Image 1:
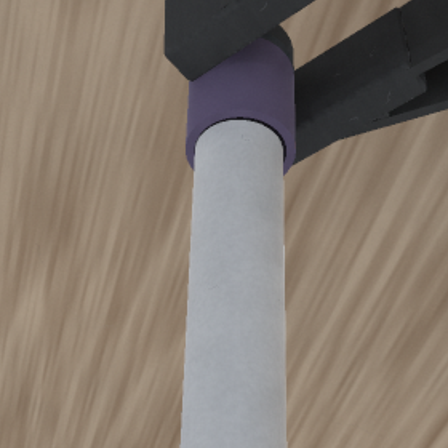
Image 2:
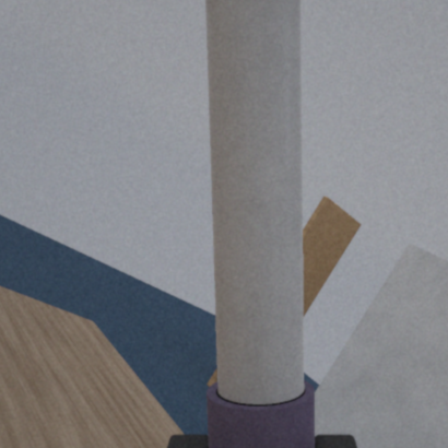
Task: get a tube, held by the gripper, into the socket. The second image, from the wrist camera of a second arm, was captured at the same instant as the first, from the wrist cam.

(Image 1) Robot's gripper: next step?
It's lined up and straight, so guide it straight in.
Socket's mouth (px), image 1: (240, 152)
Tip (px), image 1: (239, 153)
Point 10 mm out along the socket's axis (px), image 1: (239, 200)
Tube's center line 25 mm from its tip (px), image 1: (236, 279)
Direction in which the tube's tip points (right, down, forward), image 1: [0.01, -0.89, 0.46]
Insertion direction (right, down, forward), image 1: [0.01, -0.89, 0.46]
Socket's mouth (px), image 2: (260, 390)
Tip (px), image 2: (261, 388)
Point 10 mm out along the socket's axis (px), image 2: (259, 331)
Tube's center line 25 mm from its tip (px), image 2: (257, 238)
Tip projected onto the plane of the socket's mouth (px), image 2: (261, 389)
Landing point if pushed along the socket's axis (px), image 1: (239, 152)
